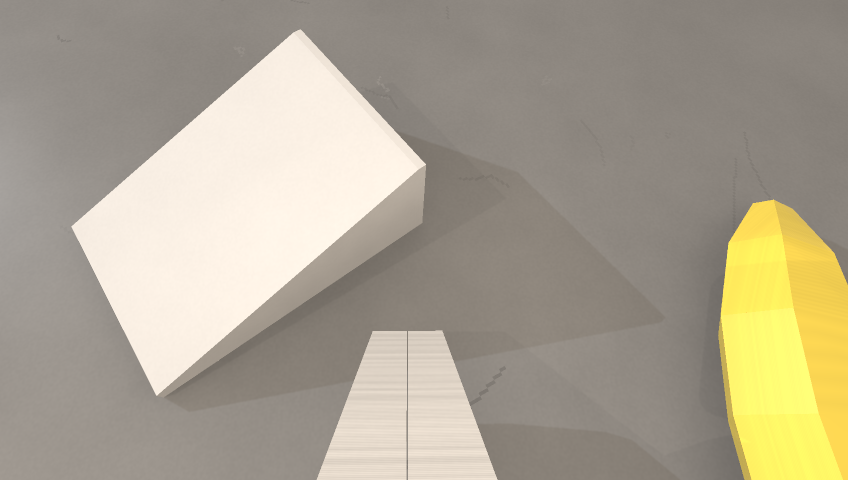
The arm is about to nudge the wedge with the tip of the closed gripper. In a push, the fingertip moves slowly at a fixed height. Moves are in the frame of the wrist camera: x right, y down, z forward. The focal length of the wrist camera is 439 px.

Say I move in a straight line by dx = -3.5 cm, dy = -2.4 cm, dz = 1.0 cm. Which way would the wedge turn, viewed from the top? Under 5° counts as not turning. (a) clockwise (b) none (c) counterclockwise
a
